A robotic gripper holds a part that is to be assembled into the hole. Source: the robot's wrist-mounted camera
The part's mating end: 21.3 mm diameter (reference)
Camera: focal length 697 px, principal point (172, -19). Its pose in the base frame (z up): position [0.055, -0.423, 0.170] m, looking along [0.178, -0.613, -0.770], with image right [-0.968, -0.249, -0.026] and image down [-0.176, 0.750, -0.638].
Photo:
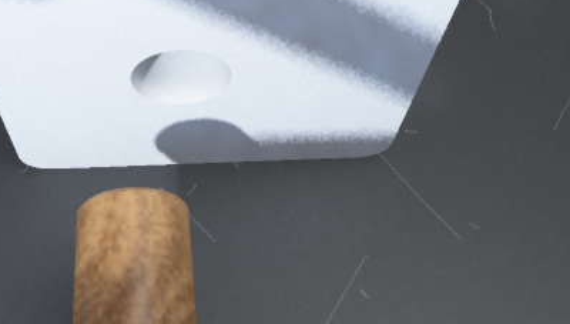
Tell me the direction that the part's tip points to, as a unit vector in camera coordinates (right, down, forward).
[-0.05, -0.77, 0.64]

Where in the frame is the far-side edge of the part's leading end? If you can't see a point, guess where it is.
(134, 226)

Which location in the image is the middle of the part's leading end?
(133, 208)

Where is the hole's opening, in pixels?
(181, 78)

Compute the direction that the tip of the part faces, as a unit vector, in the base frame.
[0.30, -0.95, 0.00]

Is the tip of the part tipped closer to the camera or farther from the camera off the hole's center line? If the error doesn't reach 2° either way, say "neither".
neither

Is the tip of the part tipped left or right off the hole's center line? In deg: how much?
Left, 1°

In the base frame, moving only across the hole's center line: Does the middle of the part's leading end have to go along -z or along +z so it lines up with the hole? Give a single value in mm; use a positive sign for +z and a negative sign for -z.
+3.0

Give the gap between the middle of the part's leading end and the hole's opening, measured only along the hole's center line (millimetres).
26.7 mm

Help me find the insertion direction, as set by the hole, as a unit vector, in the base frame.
[0.28, -0.96, 0.00]

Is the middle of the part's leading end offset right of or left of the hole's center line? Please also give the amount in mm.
Left, 10.1 mm

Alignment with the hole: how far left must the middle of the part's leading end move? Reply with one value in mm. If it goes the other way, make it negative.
-10.1

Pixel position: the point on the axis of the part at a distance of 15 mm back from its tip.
(134, 290)

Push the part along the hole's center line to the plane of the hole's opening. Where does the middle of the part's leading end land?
(134, 87)

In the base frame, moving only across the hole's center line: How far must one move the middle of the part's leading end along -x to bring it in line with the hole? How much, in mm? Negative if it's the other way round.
+9.8

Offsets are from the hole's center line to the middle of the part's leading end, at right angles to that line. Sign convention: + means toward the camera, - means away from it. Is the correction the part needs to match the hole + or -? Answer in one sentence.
The correction is +.

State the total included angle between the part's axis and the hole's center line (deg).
1°
